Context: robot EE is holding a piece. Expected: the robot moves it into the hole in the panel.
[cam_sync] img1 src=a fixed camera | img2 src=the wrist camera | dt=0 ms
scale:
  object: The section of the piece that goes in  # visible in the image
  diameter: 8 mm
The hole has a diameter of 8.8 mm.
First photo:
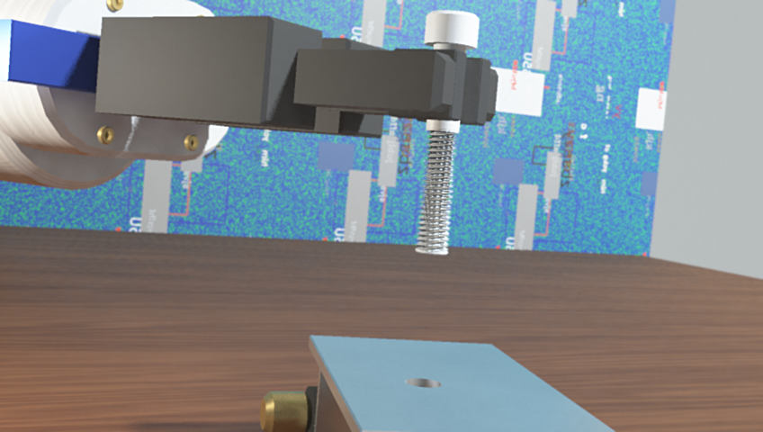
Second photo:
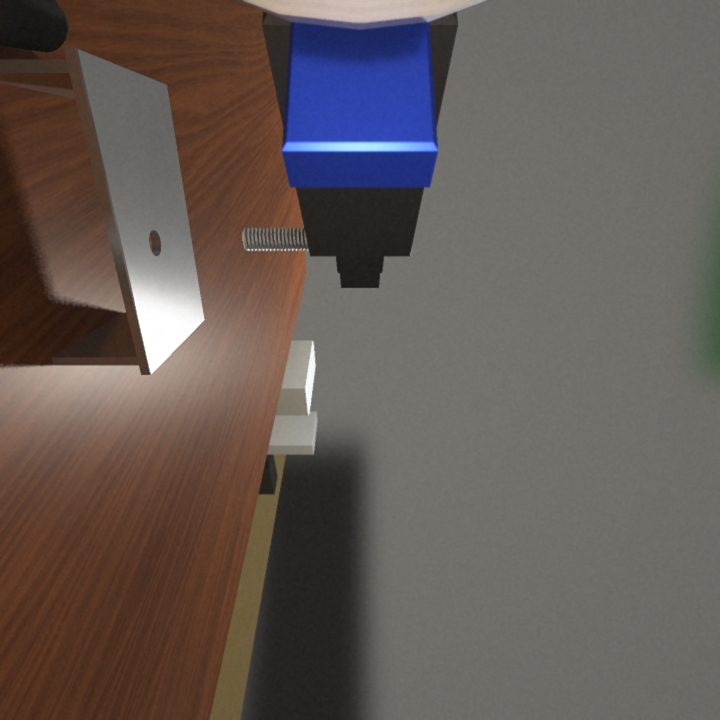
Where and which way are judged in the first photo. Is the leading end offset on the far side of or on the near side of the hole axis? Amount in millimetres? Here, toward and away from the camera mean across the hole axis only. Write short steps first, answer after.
The first photo: leading end at (431, 252), hole at (423, 382)
The second photo: leading end at (245, 239), hole at (155, 243)
Let g be the gap along the axis, d the offset away from the first photo's camera, and s the offset to the right in the first photo
s ≈ -0.9 mm
In the first photo it looks 30.9 mm out along the axis: 0.97 g + 0.23 d = 30.9
In the second photo it looks -1.3 mm across the axis (down is positive): -1.0 d + 0.09 s = -1.3
Solving: g = 31.6 mm, d = 1.2 mm
Answer: 1.2 mm to the far side

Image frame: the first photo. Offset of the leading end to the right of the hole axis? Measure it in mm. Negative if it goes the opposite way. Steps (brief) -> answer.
Leading end at (431, 252), hole at (423, 382)
Gap along the axis ≈ 31.5 mm
Pushed straight in, it lands at (419, 381)
Its miss has a component of 3.9 px left
Scale that way ≈ 4.14 px/mm
Offset = 3.9 / 4.14 = 0.9 mm
Answer: -0.9

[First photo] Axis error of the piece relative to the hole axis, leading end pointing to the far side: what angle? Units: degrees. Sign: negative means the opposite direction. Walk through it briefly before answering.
Leading end at (431, 252)
50 mm back along its center line: (450, 43)
If it were straight, that would be at (450, 43)
The difference has a component of 0.0 px to the far side
At about 0.55 px/mm, that's 0.0 / 0.55 = 0.0 mm
Its back end leans asin(0.0 / 50) = 0° that way
Answer: 0
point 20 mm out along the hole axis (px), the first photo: (430, 300)
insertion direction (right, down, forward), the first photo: [-0.09, 0.99, 0.05]
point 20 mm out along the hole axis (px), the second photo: (213, 243)
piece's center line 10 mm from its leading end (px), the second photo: (274, 239)
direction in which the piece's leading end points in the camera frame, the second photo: [-1.00, 0.00, 0.00]
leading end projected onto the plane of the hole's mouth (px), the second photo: (153, 239)
